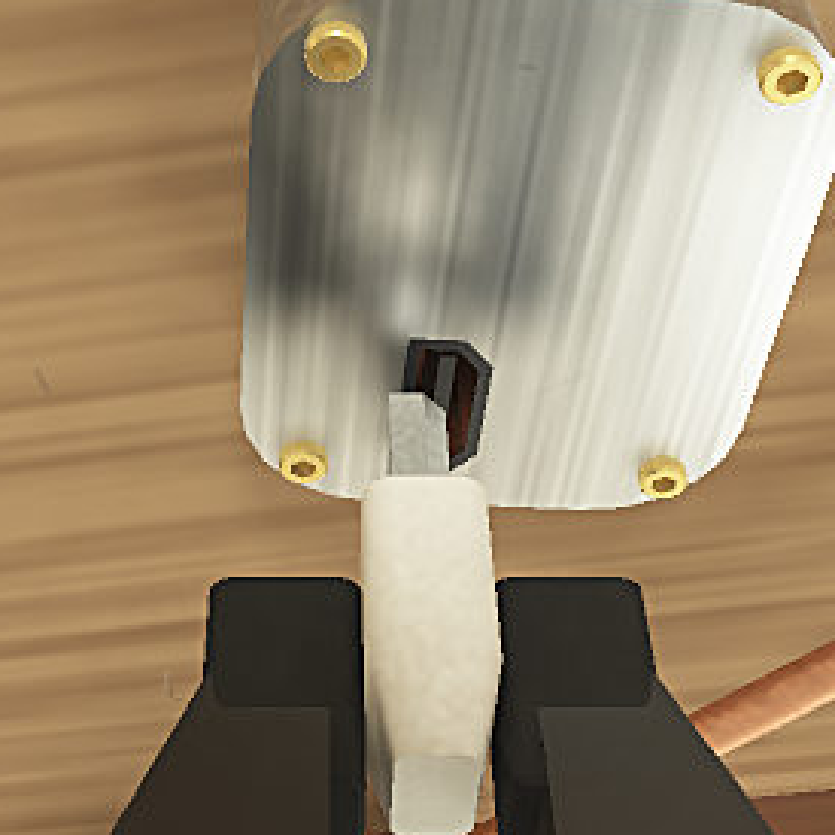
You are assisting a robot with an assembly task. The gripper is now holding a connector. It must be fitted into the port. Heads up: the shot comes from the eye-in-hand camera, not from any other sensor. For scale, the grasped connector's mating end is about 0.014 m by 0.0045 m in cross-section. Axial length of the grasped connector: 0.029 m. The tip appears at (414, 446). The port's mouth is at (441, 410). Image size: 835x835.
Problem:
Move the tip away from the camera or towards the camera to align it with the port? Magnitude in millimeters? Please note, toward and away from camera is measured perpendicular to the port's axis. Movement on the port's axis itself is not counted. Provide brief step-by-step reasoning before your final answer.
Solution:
Tip at (414, 446), port at (441, 410)
Gap along the axis ≈ 2.8 mm
Pushed straight in, it lands at (412, 419)
Its miss has a component of 8.0 px away from the camera
Scale that way ≈ 8.05 px/mm
Offset = 8.0 / 8.05 = 1.0 mm
Answer: 1.0 mm towards
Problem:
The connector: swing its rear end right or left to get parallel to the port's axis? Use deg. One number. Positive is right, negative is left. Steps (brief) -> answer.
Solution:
Tip at (414, 446)
20 mm back along its center line: (427, 677)
If it were straight, that would be at (426, 671)
The difference has a component of 1.0 px right
At about 14.19 px/mm, that's 1.0 / 14.19 = 0.1 mm
Its rear end leans asin(0.1 / 20) = 0° that way
Answer: 0
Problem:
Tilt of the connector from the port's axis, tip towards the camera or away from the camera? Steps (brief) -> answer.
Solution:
If it were straight, the connector would be seen about 51° from end-on
It's seen about 53° from end-on
Its rear end leans 53 - 51 = 2° away from the camera, so its tip points towards the camera
Answer: towards
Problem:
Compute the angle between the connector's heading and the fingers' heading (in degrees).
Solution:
0
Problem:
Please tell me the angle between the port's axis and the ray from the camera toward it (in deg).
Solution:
49
